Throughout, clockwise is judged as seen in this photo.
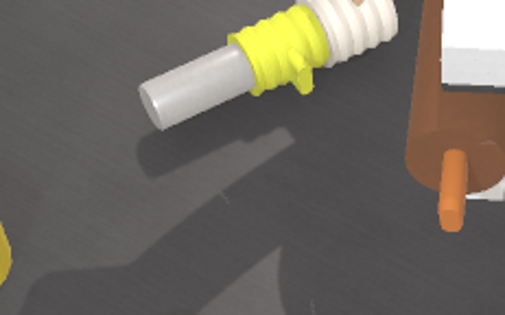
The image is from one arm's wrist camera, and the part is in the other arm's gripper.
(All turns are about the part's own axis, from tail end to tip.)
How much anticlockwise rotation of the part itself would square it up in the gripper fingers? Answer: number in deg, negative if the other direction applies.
-5
